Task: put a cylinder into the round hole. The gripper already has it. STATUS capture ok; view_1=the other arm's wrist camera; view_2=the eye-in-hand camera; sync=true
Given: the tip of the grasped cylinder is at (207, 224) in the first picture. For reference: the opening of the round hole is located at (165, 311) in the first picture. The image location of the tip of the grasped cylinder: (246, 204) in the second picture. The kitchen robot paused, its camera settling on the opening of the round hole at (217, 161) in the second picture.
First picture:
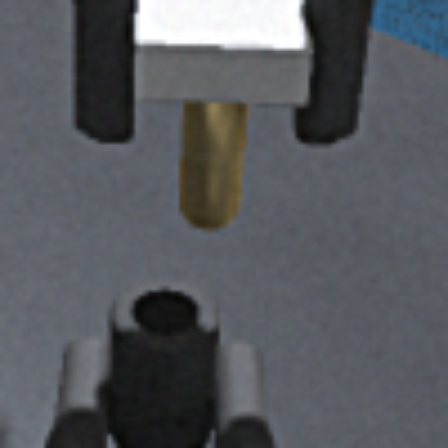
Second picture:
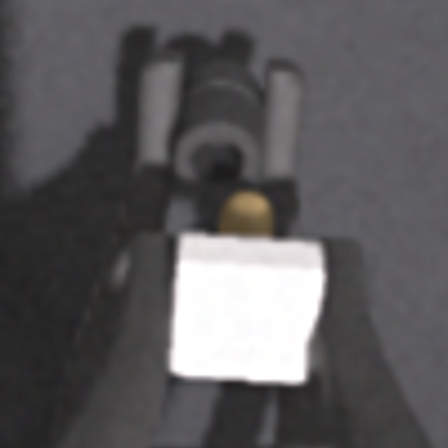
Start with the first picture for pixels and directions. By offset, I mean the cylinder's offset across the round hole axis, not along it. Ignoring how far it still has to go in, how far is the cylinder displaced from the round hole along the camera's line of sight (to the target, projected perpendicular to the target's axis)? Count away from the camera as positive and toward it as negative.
+2 mm
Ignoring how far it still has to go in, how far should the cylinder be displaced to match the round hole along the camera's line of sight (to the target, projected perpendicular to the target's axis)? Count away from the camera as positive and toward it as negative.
-2 mm
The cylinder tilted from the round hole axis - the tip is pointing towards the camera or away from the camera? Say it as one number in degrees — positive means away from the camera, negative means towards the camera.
-2
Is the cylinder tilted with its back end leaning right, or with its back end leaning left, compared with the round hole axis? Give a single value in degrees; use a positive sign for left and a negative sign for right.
0
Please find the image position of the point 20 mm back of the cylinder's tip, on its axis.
(217, 88)
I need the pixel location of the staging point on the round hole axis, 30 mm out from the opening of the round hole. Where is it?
(173, 122)
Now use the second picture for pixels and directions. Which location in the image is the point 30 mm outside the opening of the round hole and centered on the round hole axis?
(210, 271)
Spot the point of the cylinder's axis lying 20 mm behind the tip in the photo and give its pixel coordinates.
(245, 279)
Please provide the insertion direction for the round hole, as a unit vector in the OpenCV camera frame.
[0.03, -0.49, 0.87]
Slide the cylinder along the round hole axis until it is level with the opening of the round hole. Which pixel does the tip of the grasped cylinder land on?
(247, 157)
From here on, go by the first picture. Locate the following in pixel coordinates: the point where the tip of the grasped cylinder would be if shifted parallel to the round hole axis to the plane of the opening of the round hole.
(202, 306)
